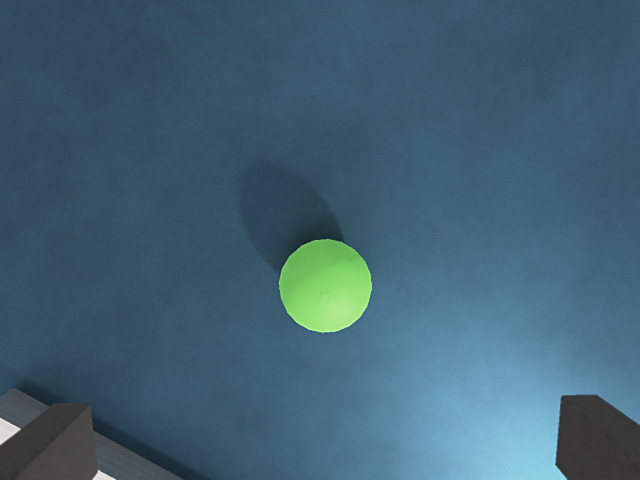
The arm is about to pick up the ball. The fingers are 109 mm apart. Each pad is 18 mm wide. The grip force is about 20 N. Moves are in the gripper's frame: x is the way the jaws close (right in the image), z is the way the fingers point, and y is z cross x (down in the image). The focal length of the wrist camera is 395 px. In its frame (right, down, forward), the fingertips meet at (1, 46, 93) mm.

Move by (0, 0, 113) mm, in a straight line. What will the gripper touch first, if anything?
Nothing
